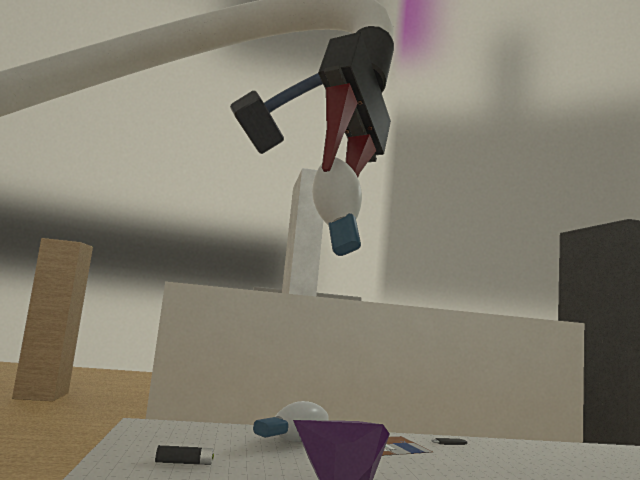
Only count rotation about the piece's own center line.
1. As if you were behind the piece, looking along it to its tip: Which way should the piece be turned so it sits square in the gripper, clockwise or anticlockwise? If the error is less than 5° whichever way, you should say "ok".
anticlockwise
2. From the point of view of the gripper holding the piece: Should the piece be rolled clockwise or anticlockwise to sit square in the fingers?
anticlockwise
